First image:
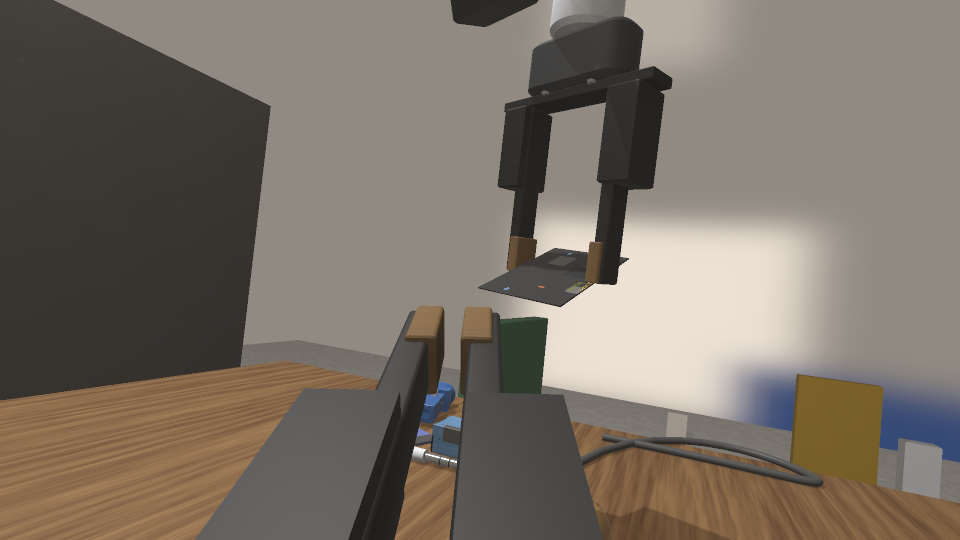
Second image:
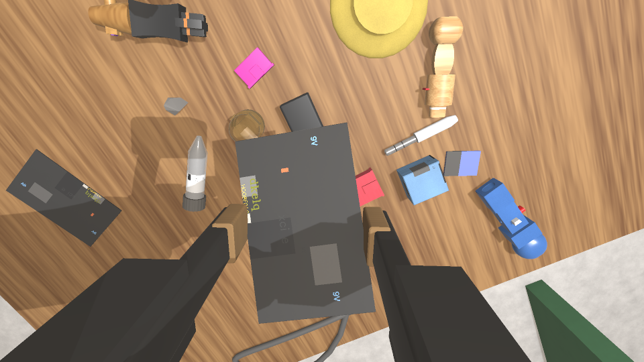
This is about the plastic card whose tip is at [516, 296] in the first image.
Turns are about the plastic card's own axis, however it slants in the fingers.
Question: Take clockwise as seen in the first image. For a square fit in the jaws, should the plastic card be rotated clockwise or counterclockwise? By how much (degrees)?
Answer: Counterclockwise, 5.9°
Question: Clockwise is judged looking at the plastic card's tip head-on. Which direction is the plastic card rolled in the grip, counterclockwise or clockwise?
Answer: Clockwise
